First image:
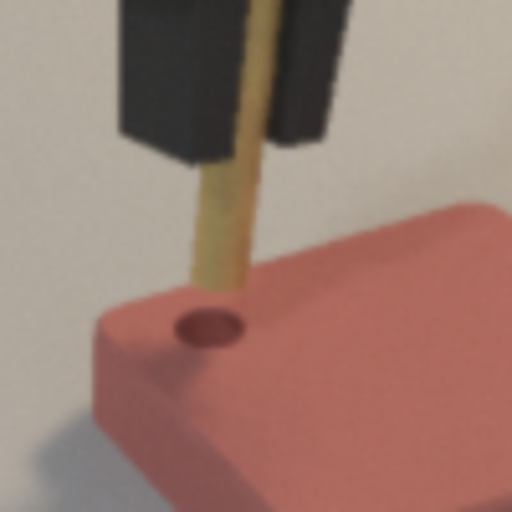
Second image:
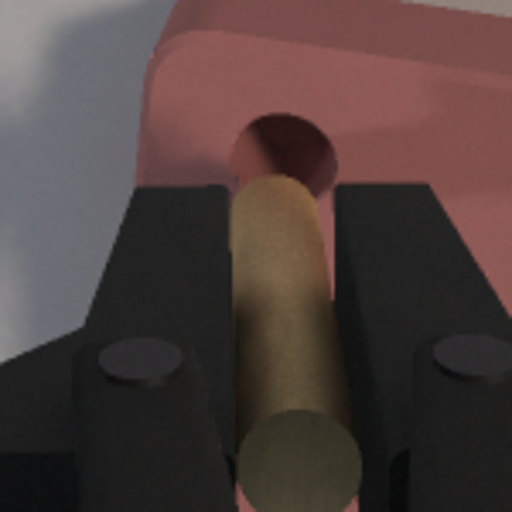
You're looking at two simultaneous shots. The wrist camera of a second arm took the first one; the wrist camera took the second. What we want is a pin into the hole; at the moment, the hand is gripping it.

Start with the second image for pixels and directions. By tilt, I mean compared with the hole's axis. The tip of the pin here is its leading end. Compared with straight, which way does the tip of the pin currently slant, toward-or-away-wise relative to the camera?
Away from the camera

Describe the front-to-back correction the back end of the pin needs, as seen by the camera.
Leaning away from the camera

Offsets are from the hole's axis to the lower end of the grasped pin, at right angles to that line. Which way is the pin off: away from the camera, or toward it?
away

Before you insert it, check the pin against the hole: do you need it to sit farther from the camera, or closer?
Closer

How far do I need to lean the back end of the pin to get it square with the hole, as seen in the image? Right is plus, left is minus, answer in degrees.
-7°

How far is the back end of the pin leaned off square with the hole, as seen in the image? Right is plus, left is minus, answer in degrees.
7°
